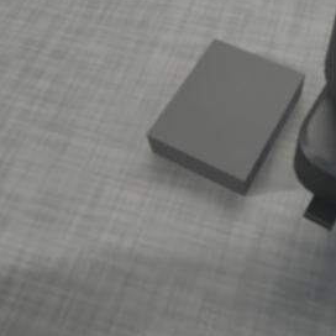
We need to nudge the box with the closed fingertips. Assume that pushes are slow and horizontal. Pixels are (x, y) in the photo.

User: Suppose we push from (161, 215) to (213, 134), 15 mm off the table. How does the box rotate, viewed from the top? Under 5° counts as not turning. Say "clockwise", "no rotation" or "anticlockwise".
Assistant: no rotation

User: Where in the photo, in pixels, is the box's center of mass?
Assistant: (228, 113)
